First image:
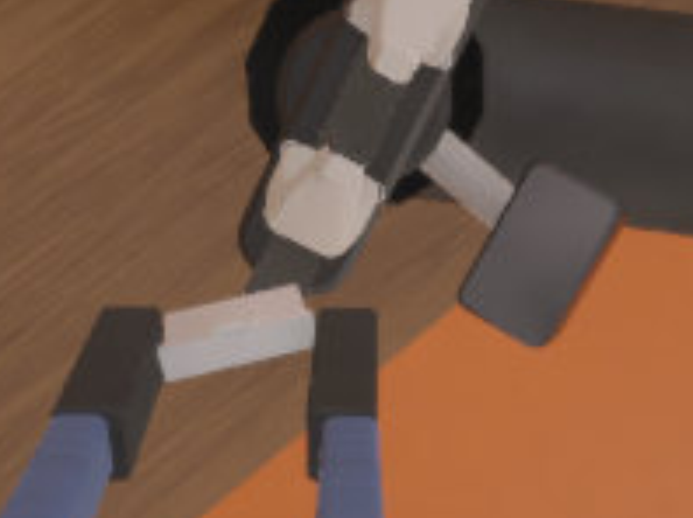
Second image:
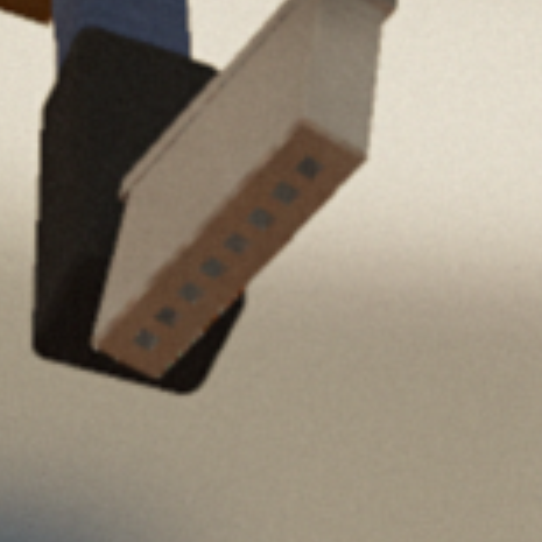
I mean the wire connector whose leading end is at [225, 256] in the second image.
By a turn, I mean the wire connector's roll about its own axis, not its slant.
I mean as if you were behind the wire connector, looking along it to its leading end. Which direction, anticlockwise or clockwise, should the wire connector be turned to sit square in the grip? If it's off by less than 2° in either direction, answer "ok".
Clockwise
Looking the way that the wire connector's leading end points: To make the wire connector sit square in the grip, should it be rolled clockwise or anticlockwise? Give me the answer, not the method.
Clockwise
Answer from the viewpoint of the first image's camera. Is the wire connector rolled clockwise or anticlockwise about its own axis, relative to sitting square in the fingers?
Anticlockwise
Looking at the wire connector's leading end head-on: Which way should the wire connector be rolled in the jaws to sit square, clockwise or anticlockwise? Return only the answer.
Anticlockwise
